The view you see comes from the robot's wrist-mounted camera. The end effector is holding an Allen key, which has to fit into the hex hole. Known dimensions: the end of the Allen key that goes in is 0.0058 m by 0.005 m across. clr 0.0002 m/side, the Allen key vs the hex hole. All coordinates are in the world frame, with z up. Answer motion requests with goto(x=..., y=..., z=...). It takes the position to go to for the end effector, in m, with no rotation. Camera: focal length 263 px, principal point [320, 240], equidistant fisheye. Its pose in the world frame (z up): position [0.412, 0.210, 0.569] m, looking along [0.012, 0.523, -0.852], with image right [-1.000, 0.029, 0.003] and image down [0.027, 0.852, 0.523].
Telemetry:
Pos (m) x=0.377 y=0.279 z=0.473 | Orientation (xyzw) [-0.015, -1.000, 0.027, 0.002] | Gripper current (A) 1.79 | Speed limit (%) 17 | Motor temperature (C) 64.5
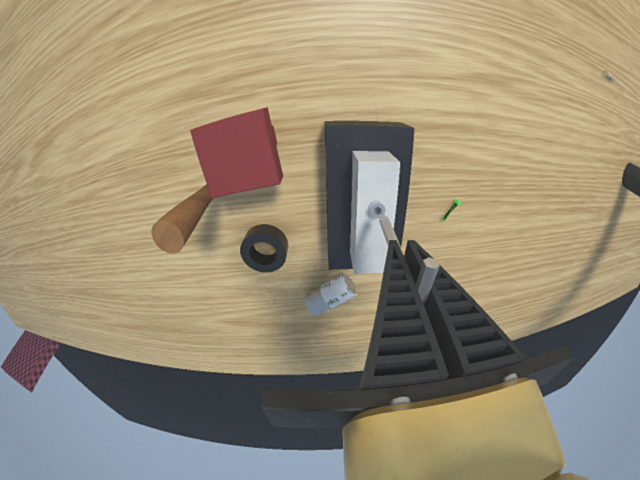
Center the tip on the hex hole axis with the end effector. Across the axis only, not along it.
goto(x=0.377, y=0.282, z=0.473)
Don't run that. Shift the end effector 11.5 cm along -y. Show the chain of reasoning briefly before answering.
Now at x=0.377 y=0.279 z=0.473
Move by x=0.000 y=-0.115 z=0.000
x: 0.377 + 0.000 = 0.377
y: 0.279 - 0.115 = 0.164
z: 0.473 + 0.000 = 0.473
Answer: goto(x=0.377, y=0.164, z=0.473)
